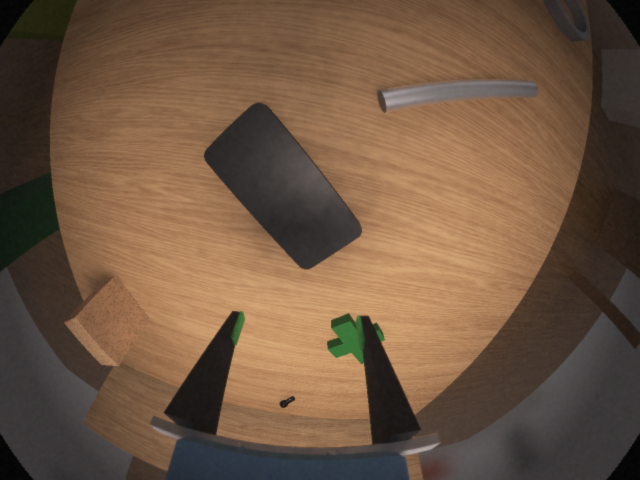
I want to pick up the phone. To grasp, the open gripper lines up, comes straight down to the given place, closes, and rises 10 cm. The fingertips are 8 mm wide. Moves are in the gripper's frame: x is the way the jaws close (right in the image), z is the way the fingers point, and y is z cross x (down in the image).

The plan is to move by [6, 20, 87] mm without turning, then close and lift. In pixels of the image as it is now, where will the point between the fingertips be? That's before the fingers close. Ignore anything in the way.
[312, 270]

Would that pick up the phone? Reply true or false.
false
